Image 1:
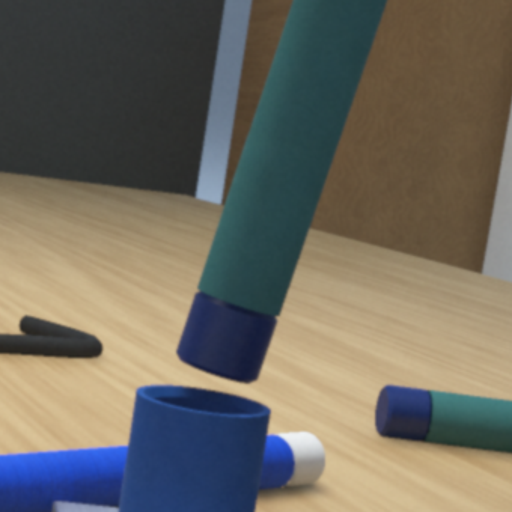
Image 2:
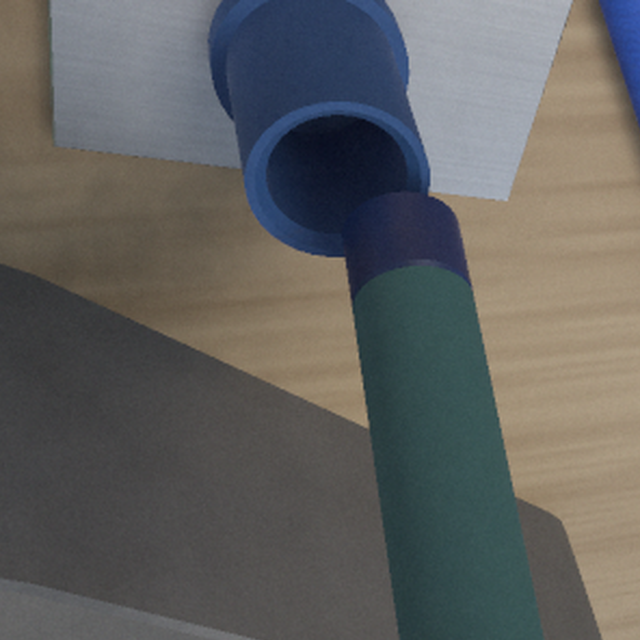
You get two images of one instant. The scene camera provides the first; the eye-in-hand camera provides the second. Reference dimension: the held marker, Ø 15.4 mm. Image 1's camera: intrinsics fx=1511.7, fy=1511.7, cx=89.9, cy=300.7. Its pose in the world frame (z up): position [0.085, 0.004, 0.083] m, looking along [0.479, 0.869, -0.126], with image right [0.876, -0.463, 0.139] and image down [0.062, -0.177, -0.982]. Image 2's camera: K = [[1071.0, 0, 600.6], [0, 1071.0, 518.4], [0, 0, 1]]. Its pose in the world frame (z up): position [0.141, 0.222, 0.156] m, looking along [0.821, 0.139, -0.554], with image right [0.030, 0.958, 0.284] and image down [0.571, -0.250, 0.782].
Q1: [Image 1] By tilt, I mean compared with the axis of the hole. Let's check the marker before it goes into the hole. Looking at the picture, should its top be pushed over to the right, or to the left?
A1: Left
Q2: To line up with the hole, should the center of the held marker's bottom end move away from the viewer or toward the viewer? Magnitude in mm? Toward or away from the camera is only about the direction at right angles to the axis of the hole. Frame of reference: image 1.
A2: Toward, 8.3 mm
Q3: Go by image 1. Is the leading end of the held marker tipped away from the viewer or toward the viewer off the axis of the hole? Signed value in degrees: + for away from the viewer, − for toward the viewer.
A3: -1.4
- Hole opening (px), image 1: x=203, y=400
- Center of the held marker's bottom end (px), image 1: x=215, y=370
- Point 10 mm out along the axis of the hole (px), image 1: x=212, y=343
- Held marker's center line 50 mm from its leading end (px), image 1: x=306, y=101
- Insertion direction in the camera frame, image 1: [-0.14, 0.98, 0.13]
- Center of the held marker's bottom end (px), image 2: x=400, y=228
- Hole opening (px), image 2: x=340, y=184
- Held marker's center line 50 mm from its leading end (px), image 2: x=459, y=567
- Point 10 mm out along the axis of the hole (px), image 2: x=351, y=233
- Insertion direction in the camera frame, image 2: [-0.28, -0.78, 0.55]
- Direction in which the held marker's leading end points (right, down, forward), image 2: [-0.21, -0.88, 0.43]
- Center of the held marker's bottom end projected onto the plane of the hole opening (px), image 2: x=395, y=209
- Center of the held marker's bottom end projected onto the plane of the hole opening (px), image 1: x=211, y=393
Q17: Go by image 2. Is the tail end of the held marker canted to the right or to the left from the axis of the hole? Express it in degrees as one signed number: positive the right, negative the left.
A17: -4.4
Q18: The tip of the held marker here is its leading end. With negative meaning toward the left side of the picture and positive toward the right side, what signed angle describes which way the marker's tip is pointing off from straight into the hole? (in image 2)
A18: +4.4°
